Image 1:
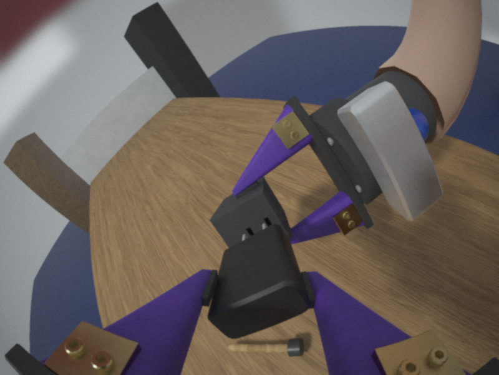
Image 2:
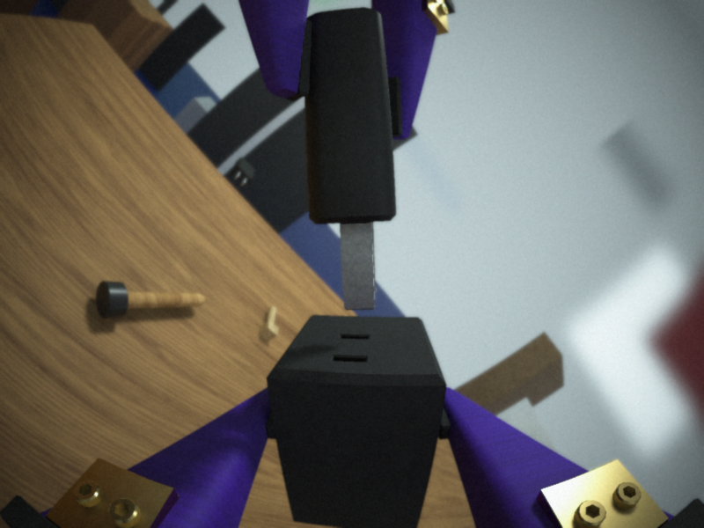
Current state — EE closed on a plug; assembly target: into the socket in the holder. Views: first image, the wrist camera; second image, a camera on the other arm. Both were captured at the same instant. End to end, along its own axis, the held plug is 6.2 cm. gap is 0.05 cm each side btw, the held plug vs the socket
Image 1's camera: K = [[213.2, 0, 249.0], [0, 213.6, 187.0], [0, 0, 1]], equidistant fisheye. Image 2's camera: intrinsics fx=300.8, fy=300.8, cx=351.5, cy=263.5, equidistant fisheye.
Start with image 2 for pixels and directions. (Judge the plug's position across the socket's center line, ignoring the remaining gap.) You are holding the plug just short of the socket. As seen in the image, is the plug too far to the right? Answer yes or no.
Yes
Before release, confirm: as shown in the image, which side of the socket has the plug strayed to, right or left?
Right
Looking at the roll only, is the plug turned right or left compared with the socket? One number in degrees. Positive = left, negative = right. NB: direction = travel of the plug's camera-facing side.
0
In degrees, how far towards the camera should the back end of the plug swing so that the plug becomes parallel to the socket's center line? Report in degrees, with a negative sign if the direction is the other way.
-1
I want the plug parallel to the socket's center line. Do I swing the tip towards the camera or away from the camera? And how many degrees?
Towards, 1 deg
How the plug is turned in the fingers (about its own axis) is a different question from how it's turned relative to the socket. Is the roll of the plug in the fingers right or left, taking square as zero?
Right
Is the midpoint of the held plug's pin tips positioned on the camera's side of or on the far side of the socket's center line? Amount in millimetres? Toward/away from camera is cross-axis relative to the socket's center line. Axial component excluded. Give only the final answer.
Far side, 0.6 mm
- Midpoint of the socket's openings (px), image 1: (259, 228)
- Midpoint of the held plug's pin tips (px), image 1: (256, 233)
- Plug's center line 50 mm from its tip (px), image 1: (257, 292)
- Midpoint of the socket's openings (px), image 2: (351, 346)
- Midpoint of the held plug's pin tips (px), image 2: (361, 300)
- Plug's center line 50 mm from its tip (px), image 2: (351, 85)
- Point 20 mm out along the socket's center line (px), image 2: (351, 263)
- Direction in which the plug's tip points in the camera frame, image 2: [0.05, 0.99, 0.16]
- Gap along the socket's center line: 11.2 mm
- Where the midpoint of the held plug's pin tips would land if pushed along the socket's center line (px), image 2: (361, 345)
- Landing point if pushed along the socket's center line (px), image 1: (256, 225)
